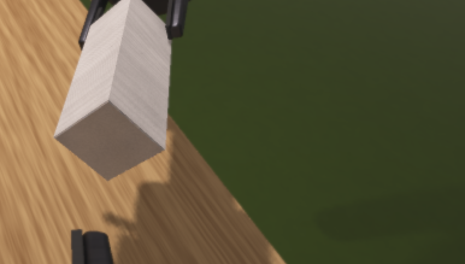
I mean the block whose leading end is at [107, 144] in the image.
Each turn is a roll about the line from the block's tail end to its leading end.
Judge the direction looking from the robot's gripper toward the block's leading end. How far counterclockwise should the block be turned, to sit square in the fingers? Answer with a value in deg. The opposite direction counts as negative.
29
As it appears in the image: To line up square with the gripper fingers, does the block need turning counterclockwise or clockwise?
Clockwise
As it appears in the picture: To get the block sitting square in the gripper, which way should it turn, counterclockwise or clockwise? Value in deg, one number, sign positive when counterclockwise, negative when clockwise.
-29
